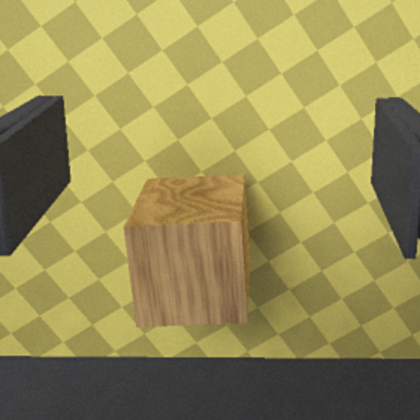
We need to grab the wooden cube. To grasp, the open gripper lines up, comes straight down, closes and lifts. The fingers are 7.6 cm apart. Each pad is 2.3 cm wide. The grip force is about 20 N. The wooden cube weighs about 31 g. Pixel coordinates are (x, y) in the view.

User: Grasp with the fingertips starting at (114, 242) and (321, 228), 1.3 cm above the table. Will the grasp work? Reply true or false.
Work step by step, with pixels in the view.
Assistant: Way in: clear.
The fingers overlap it by 2.4 cm from their tips.
Width at the pads: 3.6 cm
Once gripped, the pads press on it head-on.
Weight: about 31 g
Center of mass: (194, 245), 0.0 cm horizontally from the middle of where it's gripped
The pads can hold that.
Answer: true
